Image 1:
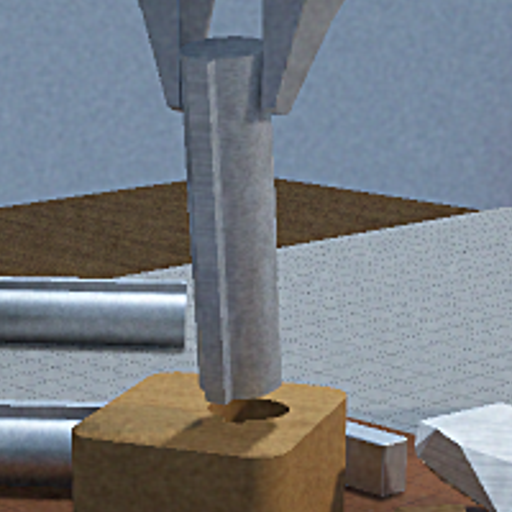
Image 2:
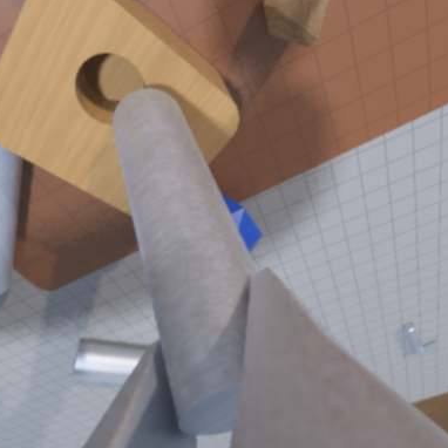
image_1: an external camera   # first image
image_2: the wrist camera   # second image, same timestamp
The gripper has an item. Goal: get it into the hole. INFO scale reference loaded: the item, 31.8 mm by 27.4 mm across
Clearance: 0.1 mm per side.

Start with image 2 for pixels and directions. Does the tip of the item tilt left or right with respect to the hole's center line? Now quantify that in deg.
left, 9°
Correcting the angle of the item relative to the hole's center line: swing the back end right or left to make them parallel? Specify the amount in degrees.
left, 9°
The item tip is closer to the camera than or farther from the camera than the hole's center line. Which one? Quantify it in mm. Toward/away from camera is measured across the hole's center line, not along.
farther, 6 mm
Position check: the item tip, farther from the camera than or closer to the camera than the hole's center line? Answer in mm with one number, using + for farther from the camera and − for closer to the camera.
6
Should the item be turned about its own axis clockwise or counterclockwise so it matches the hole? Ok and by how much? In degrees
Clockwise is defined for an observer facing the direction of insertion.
counterclockwise, 8°
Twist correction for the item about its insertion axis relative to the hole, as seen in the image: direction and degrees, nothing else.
counterclockwise 8°
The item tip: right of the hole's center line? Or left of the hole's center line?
right
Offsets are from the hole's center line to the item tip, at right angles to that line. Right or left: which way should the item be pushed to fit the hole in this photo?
It should be pushed to the left.
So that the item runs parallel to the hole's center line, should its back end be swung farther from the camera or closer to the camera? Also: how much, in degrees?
closer, 5°
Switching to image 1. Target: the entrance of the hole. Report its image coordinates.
(248,408)
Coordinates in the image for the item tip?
(240,381)
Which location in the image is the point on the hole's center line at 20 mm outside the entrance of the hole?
(249,351)
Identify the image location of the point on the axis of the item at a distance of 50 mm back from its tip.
(233,239)
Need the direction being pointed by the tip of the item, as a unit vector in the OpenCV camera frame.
[0.09, 0.92, 0.37]
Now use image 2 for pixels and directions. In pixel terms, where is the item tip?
(148,123)
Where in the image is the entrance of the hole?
(111,91)
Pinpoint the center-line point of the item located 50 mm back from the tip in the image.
(176,205)
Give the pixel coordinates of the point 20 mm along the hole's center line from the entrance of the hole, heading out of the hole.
(108,110)
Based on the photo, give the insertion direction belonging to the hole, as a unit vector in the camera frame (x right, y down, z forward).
[-0.12, -0.67, 0.73]
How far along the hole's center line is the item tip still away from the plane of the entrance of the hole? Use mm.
14 mm
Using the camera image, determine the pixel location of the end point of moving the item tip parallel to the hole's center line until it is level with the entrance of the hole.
(147,110)
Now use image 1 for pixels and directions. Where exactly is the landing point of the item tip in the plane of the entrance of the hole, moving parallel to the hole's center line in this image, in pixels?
(239,421)
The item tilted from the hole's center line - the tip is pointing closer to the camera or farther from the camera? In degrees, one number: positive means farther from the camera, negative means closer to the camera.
10
